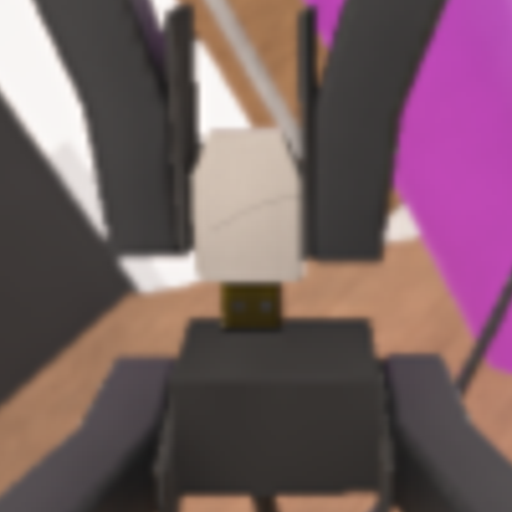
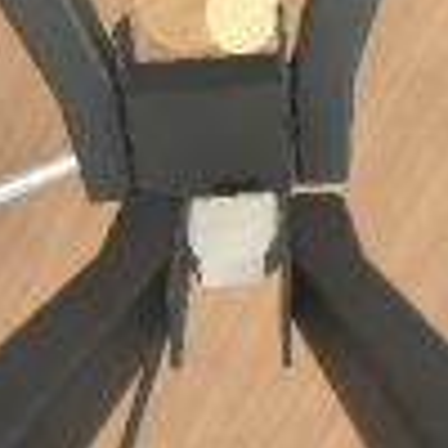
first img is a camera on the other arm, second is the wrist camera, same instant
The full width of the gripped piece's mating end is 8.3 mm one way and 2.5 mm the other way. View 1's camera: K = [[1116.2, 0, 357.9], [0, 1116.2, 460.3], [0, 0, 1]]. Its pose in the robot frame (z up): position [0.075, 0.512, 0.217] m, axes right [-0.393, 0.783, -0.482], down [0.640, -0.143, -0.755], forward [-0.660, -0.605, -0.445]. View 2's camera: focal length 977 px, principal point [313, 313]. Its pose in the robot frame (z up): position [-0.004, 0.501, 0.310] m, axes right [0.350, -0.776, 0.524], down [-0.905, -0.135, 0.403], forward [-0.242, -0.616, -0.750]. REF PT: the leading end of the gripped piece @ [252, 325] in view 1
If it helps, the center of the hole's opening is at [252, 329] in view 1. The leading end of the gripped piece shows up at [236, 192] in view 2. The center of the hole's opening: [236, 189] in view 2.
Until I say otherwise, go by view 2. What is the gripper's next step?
It's lined up and straight, so guide it straight in.
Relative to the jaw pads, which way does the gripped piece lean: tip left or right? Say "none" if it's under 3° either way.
none
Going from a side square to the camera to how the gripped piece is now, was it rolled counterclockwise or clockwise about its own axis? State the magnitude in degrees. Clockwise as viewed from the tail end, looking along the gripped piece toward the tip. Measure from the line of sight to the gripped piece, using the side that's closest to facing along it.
Counterclockwise, 9.1°
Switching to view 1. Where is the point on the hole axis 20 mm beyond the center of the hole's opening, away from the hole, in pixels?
[247, 178]
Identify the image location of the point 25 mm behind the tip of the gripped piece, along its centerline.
[246, 134]
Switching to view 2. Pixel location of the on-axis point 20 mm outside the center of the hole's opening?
[233, 249]
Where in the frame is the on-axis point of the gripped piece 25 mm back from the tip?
[232, 270]
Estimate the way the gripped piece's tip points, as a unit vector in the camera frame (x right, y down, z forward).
[-0.04, -0.56, 0.83]
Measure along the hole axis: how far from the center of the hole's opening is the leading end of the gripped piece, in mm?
0.4 mm
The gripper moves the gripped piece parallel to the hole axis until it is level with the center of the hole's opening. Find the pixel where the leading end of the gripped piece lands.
[236, 191]
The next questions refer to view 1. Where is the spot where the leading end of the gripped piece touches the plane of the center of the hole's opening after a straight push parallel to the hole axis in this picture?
[252, 328]
